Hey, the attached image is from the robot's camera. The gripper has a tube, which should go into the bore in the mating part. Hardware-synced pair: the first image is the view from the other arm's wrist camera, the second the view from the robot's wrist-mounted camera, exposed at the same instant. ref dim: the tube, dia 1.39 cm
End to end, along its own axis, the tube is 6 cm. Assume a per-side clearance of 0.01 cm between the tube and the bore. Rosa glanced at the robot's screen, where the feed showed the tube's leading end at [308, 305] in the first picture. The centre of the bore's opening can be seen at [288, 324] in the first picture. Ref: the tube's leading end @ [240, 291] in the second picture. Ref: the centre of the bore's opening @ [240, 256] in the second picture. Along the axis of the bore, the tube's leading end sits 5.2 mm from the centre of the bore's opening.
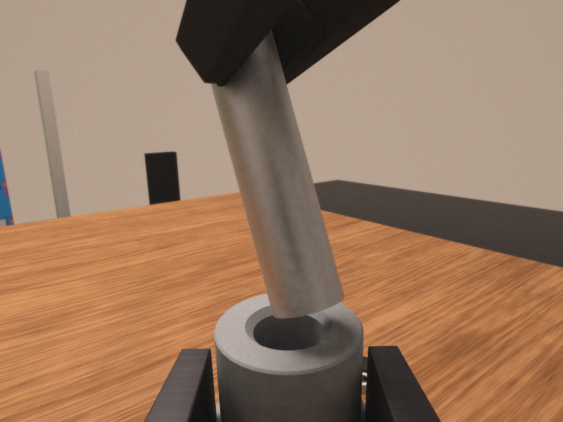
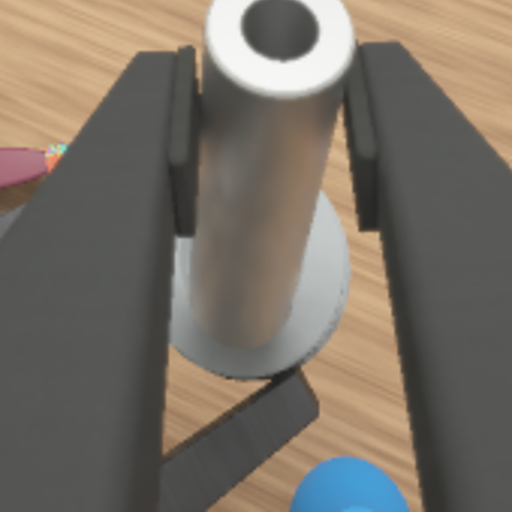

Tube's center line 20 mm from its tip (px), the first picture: [280, 202]
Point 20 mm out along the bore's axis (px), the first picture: [286, 227]
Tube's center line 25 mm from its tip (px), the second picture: [253, 203]
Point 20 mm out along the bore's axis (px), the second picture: [232, 248]
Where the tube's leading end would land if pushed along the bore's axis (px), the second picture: [242, 292]
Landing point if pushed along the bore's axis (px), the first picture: [308, 329]
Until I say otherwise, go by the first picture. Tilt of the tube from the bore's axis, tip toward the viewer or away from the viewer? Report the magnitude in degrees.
16 degrees toward
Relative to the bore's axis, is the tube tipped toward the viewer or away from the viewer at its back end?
Away
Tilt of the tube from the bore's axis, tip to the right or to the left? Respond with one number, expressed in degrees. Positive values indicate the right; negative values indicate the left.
+14
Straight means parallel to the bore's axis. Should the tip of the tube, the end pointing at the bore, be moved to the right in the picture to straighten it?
No
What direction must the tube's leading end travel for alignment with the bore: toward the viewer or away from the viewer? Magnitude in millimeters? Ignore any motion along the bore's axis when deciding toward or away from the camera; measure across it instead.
2.0 mm away
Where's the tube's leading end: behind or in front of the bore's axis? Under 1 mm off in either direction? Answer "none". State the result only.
In front
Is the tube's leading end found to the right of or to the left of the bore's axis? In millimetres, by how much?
3.9 mm right
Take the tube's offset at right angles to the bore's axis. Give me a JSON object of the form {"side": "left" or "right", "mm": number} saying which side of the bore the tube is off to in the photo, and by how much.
{"side": "right", "mm": 3.9}
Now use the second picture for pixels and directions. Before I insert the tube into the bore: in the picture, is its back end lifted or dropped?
Lifted
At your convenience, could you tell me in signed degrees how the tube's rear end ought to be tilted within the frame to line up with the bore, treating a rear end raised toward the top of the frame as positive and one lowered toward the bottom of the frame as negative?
-20°
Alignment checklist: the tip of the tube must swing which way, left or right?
right
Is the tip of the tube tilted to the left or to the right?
The tip is tilted to the left.
